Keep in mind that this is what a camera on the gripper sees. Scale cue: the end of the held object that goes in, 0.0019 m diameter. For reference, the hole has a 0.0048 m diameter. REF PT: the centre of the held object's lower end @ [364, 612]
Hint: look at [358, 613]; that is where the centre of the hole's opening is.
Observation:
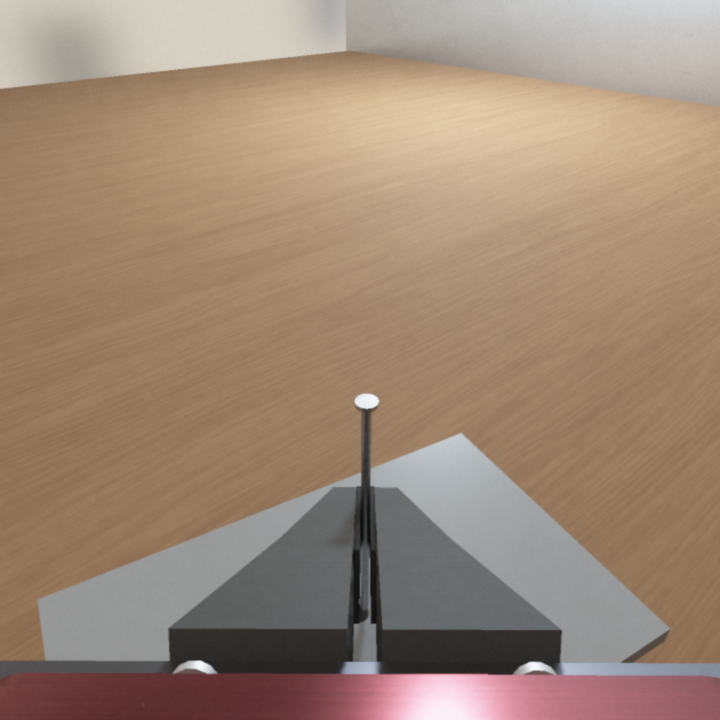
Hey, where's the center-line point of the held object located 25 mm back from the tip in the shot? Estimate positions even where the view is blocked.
[365, 540]

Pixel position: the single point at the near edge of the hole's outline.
[358, 622]

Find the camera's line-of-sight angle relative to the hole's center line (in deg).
34.3 deg

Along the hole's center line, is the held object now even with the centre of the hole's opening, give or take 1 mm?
yes

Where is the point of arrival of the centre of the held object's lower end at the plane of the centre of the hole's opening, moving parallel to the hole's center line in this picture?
[364, 612]

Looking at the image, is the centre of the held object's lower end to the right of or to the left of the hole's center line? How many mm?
right, 1.4 mm

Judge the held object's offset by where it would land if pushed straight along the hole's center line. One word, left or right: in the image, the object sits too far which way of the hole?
right

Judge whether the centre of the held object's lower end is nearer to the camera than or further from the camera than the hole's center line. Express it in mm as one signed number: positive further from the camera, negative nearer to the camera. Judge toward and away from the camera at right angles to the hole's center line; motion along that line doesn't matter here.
0.1

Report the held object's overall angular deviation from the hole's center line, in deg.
0.3 deg
